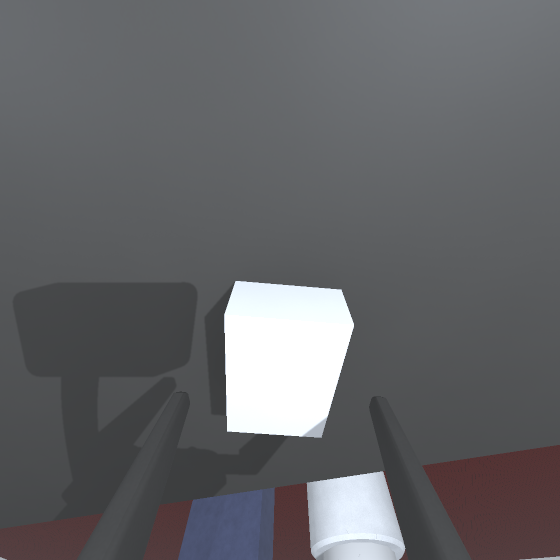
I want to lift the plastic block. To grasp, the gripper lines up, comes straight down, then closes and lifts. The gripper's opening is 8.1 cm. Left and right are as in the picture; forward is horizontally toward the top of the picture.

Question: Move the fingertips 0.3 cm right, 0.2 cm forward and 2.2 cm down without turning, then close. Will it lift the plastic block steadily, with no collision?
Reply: Yes
